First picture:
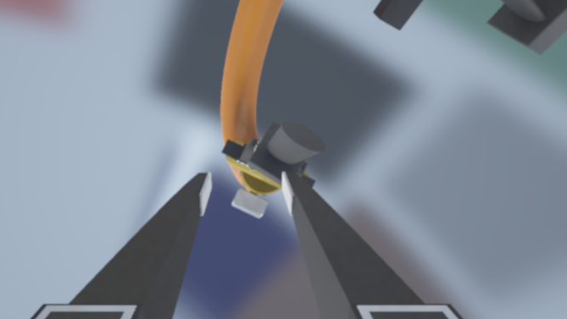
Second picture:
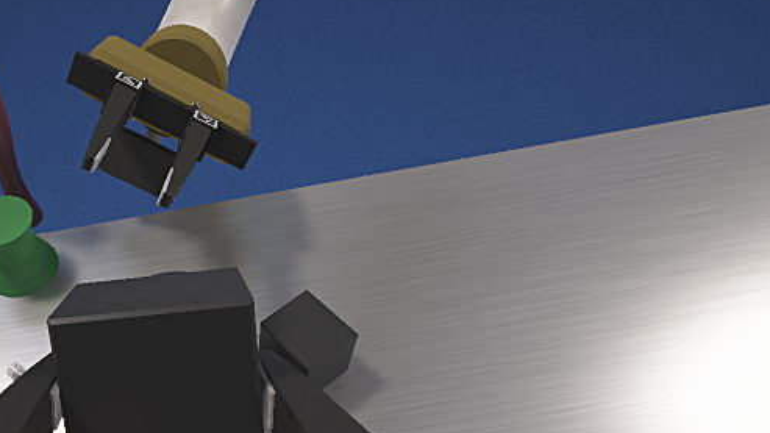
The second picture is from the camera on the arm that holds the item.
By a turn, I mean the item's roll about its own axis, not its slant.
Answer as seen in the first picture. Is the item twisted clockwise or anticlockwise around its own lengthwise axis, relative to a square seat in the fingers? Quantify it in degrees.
Clockwise, 6 degrees
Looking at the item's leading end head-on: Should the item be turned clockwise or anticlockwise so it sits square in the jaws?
Anticlockwise
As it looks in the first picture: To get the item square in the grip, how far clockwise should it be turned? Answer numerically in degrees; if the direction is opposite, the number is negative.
-6
